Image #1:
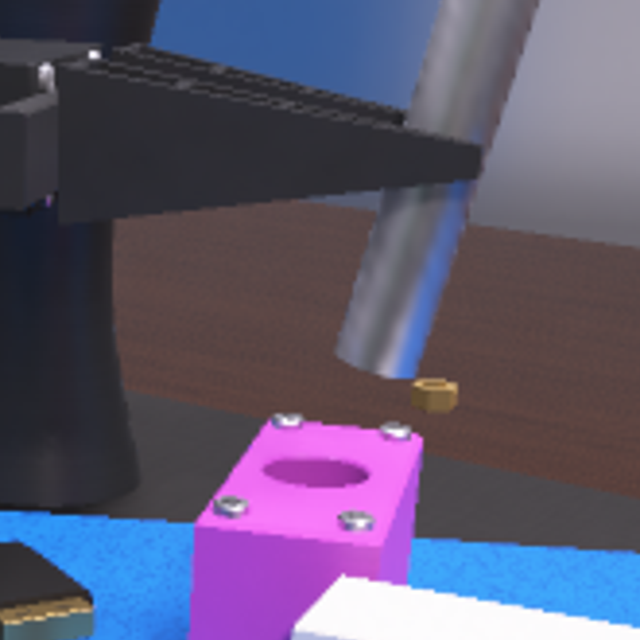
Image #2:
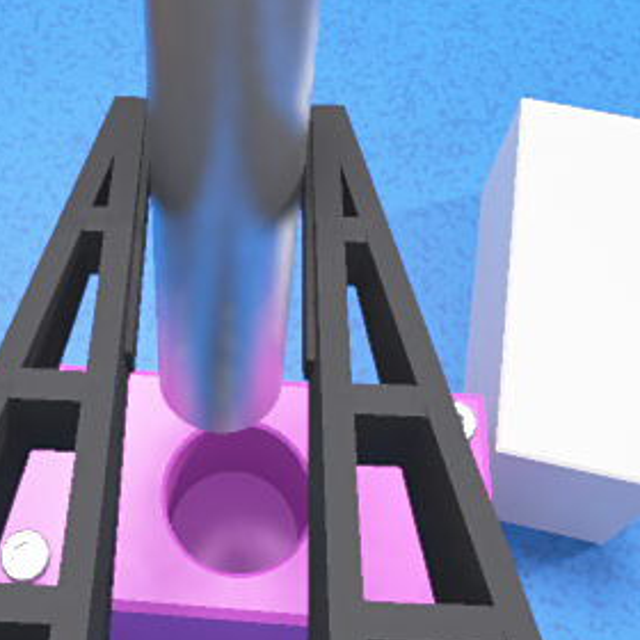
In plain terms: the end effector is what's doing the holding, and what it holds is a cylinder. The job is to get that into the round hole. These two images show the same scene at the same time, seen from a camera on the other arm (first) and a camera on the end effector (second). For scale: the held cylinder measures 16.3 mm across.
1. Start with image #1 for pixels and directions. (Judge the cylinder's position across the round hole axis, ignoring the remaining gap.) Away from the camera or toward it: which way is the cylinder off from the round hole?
away
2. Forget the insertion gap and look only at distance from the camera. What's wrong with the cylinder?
Too far from the camera.
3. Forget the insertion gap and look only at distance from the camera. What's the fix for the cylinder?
Move it toward the camera.
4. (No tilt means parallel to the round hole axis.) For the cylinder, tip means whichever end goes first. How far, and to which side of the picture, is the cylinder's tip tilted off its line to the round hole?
12° to the left
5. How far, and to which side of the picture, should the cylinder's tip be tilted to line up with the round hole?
12° to the right
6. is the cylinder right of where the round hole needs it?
yes
